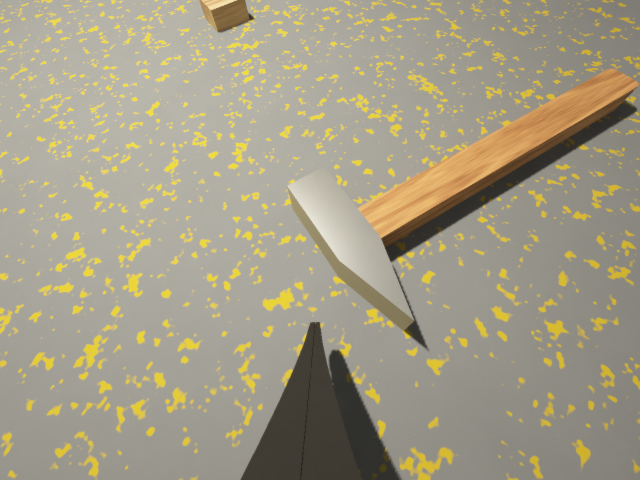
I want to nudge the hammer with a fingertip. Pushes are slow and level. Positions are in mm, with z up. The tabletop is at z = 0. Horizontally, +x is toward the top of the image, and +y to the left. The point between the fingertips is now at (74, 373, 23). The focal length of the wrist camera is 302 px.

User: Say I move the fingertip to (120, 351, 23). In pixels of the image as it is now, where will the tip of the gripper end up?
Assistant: (354, 246)

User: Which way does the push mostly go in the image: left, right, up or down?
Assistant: up

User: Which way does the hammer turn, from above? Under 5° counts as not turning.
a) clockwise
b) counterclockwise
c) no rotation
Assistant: c
